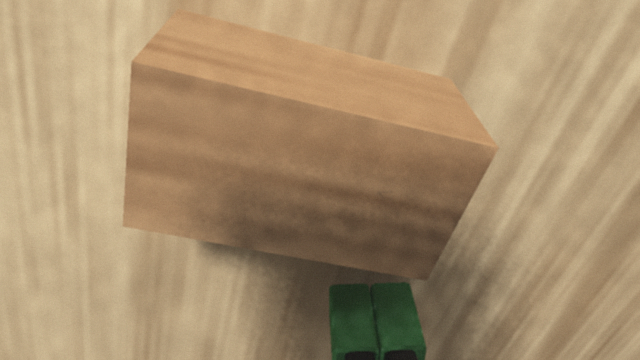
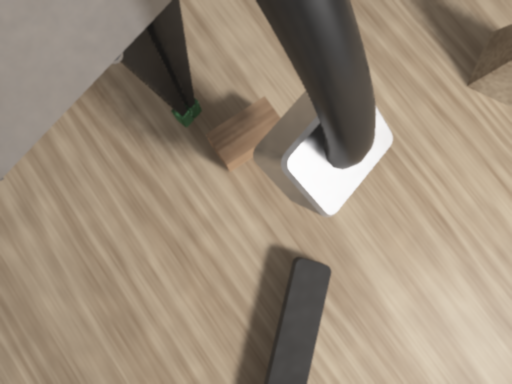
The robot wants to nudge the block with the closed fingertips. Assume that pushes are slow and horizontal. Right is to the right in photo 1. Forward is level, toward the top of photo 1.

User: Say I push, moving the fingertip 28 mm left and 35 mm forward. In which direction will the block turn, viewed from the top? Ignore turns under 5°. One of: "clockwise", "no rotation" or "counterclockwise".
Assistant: clockwise
